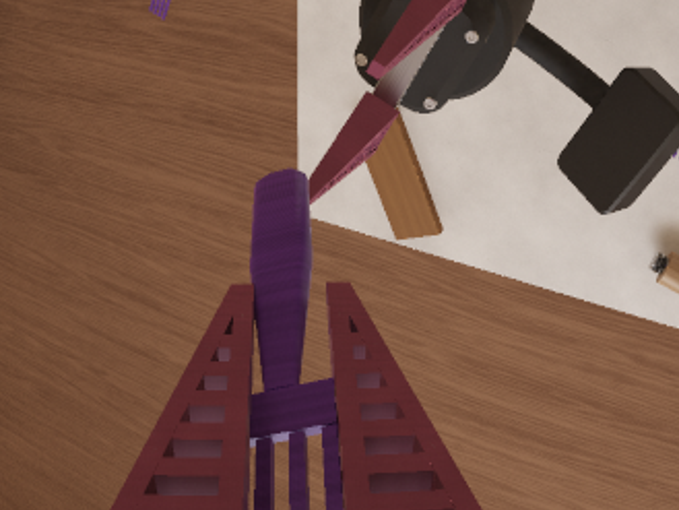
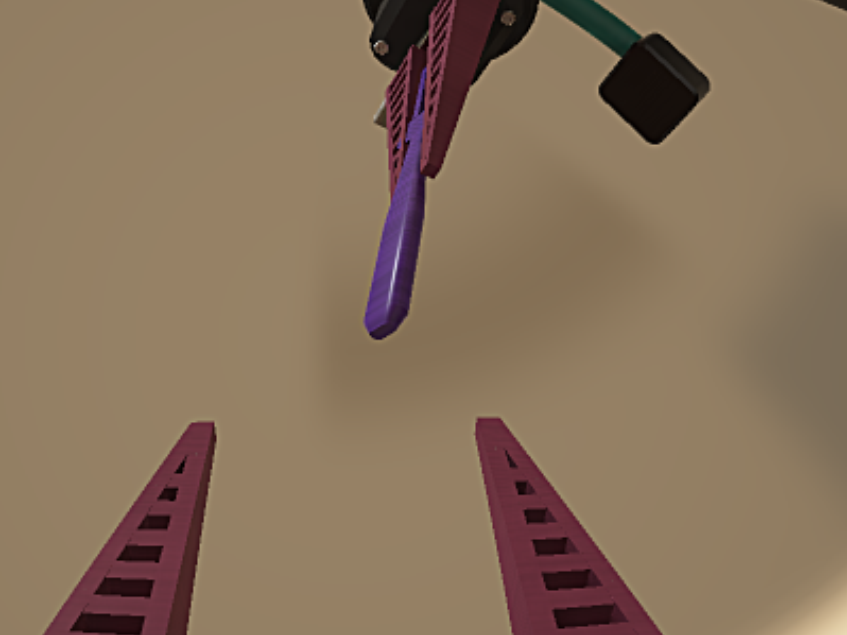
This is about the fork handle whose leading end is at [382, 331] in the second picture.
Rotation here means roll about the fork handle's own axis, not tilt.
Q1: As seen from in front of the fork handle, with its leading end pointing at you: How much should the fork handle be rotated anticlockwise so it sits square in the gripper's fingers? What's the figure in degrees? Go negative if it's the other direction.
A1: 15
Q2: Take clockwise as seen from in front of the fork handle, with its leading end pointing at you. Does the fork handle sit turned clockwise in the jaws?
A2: Yes
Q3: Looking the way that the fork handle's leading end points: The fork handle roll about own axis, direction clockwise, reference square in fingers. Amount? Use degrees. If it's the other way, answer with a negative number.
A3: -15
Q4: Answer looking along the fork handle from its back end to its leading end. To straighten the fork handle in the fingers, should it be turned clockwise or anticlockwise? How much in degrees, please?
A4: 15 deg clockwise
